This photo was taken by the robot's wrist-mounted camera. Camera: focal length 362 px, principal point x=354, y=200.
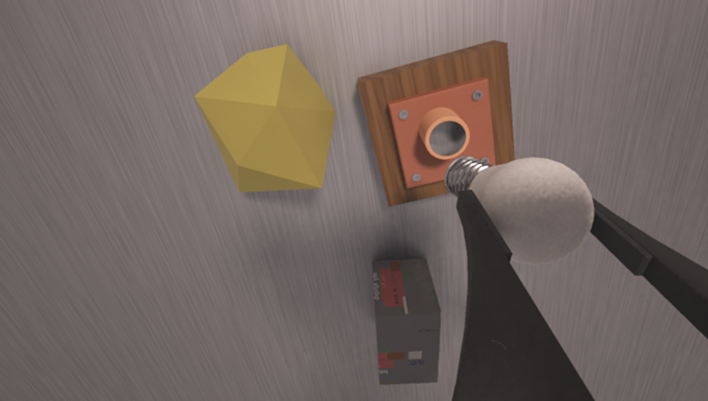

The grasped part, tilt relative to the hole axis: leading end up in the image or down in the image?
down
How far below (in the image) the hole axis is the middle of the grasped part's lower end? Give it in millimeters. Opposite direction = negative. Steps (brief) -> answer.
Leading end at x=461, y=175, hole at x=447, y=138
Gap along the axis ≈ 35.0 mm
Pushed straight in, it lands at x=439, y=141
Its miss has a component of 2.4 px down in the image
Scale that way ≈ 2.34 px/mm
Offset = 2.4 / 2.34 = 1.0 mm
Answer: 1.0
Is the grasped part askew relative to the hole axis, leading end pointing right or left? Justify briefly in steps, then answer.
Leading end at x=461, y=175
30 mm back along its center line: x=529, y=210
If it were straight, that would be at x=491, y=222
The difference has a component of 38.1 px right
At about 3.9 px/mm, that's 38.1 / 3.9 = 9.8 mm
Its rear end leans asin(9.8 / 30) = 19° that way, so its leading end points left
Answer: left
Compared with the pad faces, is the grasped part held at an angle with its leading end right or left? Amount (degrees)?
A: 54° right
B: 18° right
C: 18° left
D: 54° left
C
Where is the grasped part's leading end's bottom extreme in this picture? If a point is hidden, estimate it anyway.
x=459, y=194
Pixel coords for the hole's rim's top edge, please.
x=449, y=120
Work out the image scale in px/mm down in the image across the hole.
2.3
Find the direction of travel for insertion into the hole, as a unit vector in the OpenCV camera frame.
[0.01, -0.46, 0.89]
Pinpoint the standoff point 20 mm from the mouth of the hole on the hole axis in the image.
x=459, y=156
